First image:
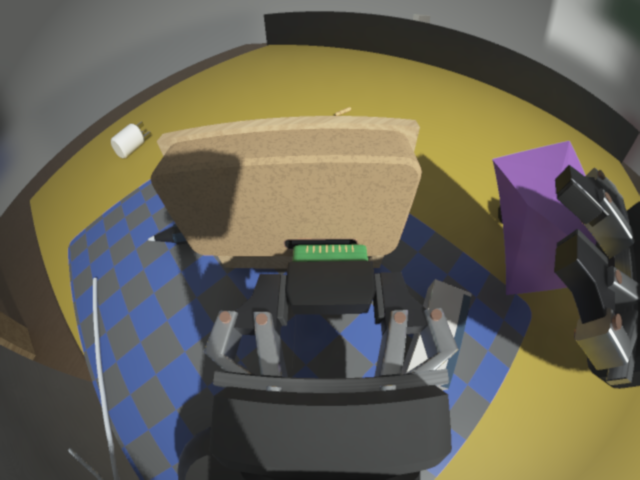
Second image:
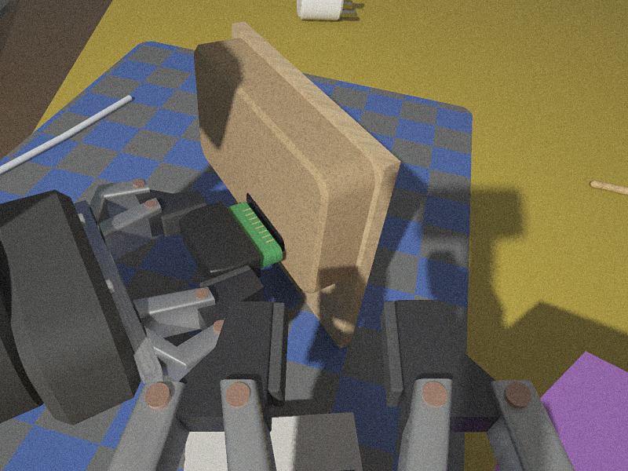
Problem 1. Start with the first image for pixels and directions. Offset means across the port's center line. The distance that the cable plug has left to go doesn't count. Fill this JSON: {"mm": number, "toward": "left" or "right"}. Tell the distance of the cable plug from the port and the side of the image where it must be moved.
{"mm": 4.4, "toward": "left"}
